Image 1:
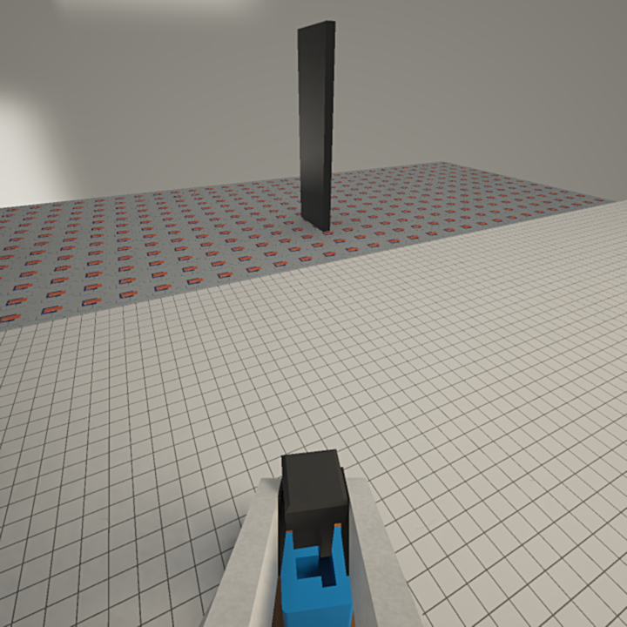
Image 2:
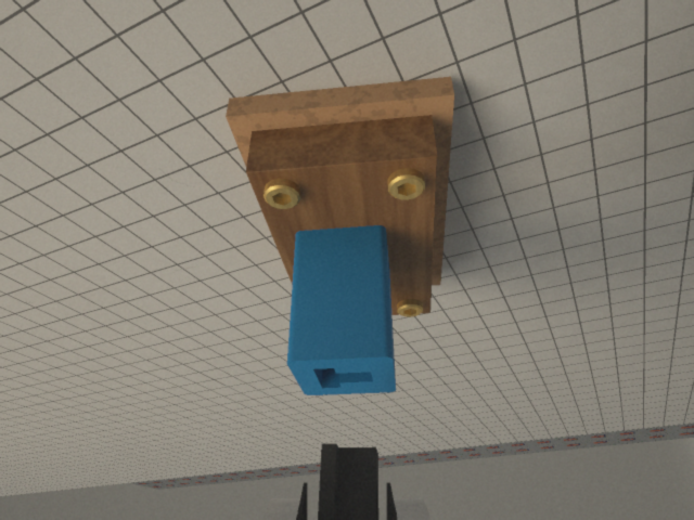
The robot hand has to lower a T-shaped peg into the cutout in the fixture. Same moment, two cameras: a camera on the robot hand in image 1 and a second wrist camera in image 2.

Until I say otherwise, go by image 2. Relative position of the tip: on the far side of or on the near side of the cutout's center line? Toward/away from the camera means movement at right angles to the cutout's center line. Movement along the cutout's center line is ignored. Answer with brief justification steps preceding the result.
Image 2: tip at [351, 450], cutout at [344, 378]
Image 1: tip at [310, 538], cutout at [314, 566]
Let g be the gap along the axis, d the offset away from image 2's camera, and s the offset to the right in image 2
s ≈ 1.2 mm
In image 2 it looks 12.6 mm out along the axis: 0.94 g + 0.34 d = 12.6
In image 1 it looks 5.8 mm out along the axis: 0.36 g + 0.93 d - 0.01 s = 5.8
Solving: g = 13.0 mm, d = 1.2 mm
=> far side

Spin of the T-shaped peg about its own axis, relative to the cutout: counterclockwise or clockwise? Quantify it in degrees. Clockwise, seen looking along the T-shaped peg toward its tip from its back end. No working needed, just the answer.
counterclockwise, 2 degrees

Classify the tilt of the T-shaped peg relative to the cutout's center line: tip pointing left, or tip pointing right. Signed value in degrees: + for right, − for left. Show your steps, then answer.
Tip at [351, 450]
10 mm back along its center line: [350, 512]
If it were straight, that would be at [351, 512]
The difference has a component of 1.5 px left
At about 5.98 px/mm, that's 1.5 / 5.98 = 0.3 mm
Its back end leans asin(0.3 / 10) = 2° that way, so its tip points right
=> 2

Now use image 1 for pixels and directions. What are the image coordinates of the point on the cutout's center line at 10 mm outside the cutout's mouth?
[315, 549]

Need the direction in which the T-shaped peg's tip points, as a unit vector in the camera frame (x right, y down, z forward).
[-0.03, 0.82, 0.57]

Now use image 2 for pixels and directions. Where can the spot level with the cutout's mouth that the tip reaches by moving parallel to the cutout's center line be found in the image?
[351, 380]

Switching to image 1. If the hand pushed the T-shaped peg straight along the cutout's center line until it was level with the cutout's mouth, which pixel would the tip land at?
[310, 561]

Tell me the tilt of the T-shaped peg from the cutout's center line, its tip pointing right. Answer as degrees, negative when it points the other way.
-1

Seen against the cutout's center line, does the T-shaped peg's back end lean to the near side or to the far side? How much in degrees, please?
near side, 1 degree
